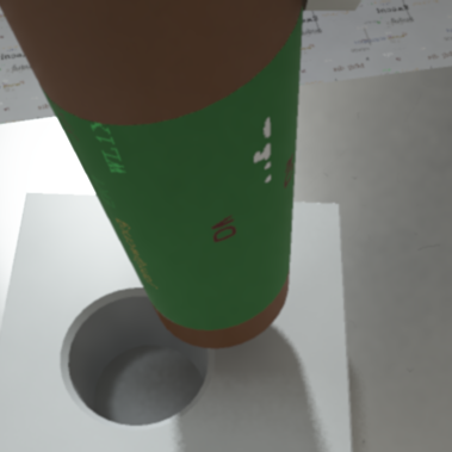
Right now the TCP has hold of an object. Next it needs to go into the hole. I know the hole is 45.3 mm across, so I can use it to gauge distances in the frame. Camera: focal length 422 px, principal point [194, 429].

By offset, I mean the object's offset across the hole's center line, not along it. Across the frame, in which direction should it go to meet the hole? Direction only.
left
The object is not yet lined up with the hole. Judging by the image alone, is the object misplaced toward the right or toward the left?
Toward the right
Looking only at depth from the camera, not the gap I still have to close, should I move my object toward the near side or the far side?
Toward the near side.
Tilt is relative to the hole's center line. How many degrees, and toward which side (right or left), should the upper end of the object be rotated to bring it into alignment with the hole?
10.5° to the right
